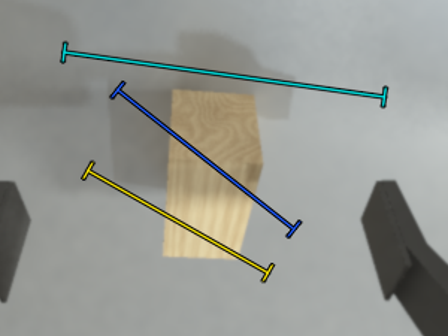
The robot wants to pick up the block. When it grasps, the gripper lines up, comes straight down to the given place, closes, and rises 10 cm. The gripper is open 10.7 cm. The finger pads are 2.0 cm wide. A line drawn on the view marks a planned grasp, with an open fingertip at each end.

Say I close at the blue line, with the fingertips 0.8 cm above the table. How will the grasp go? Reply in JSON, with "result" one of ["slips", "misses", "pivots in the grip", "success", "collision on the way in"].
{"result": "success"}
